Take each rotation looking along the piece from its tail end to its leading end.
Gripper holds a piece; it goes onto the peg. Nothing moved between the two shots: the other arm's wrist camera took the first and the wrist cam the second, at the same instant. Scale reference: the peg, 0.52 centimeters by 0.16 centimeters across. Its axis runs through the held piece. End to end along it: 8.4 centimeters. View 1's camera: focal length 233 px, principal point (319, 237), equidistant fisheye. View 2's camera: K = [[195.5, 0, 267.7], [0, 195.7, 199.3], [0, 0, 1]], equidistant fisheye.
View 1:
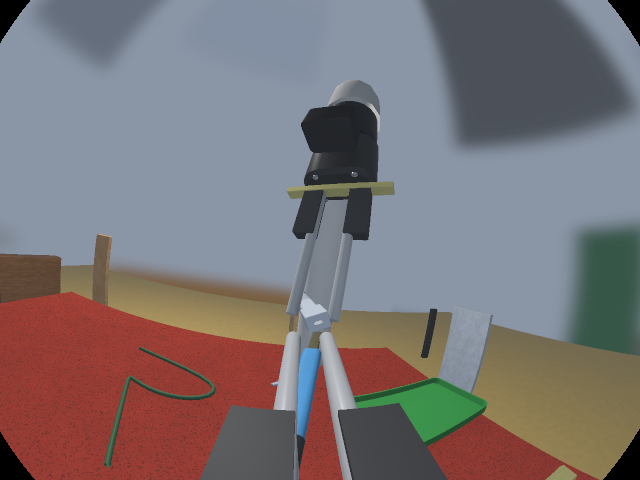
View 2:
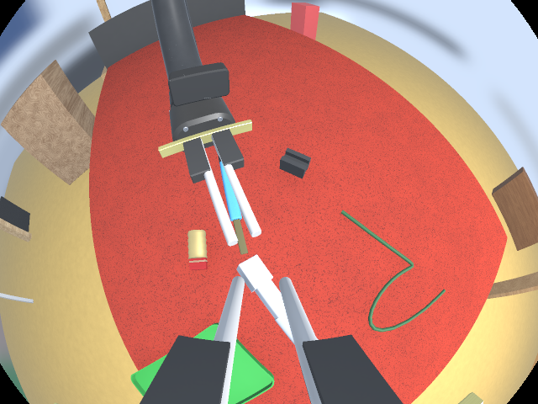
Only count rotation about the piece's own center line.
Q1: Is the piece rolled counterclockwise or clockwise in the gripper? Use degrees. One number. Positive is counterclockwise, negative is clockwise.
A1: -15.9
